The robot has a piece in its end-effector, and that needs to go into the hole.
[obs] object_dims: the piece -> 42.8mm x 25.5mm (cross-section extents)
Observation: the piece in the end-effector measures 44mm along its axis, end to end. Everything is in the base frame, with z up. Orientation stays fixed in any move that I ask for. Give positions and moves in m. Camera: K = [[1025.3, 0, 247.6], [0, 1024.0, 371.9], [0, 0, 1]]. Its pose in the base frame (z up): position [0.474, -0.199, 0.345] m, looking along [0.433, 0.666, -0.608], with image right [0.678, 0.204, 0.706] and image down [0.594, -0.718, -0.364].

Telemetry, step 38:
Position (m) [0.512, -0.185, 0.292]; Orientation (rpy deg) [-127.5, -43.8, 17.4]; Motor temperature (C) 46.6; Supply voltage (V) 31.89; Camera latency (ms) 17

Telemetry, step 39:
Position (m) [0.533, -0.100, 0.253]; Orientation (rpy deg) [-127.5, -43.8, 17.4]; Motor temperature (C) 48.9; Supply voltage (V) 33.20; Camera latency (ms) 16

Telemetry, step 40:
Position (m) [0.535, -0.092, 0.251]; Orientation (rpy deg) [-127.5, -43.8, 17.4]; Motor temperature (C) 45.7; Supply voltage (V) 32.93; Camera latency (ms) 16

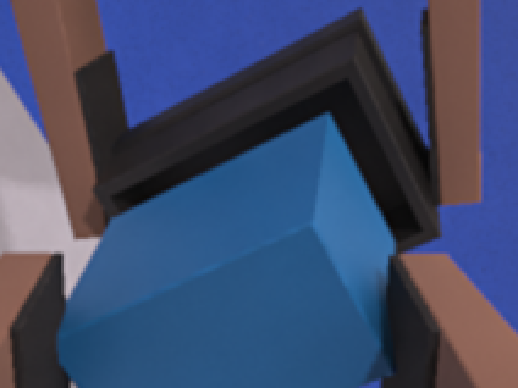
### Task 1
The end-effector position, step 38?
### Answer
[0.512, -0.185, 0.292]
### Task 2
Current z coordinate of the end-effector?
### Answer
0.251 m
